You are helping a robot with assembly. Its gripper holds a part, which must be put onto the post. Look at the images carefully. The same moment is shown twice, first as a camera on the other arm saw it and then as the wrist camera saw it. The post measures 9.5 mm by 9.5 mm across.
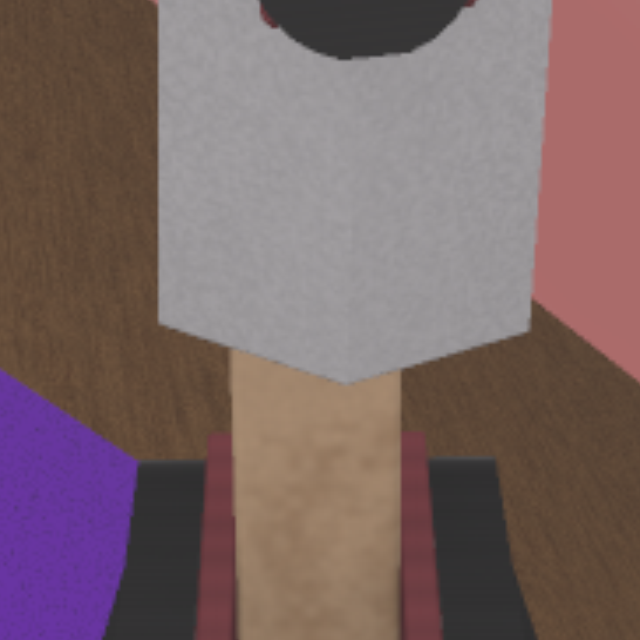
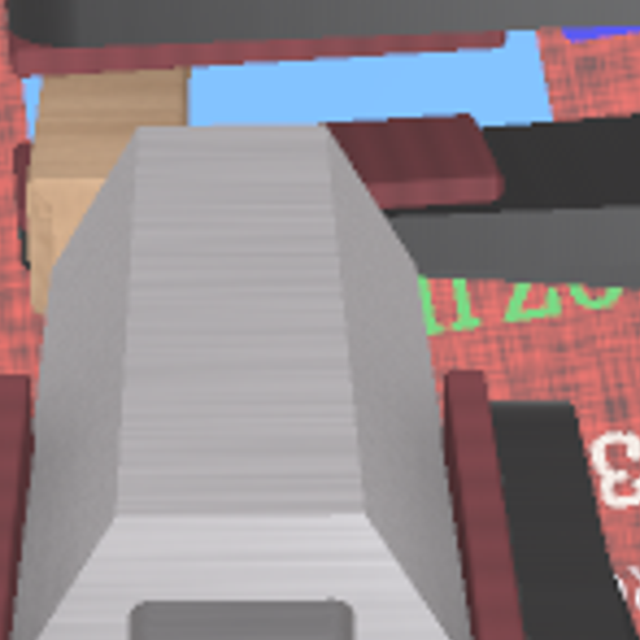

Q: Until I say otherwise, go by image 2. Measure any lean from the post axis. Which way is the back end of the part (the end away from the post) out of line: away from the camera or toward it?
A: Toward it
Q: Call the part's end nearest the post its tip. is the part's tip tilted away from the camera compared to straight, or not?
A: yes
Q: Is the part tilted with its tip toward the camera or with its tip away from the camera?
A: It's tilted 2.0° with its tip away from the camera.
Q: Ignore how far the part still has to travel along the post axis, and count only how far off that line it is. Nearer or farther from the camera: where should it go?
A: farther
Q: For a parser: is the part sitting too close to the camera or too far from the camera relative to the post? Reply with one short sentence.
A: It is too close to the camera.
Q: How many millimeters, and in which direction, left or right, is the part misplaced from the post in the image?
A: 7.6 mm, right
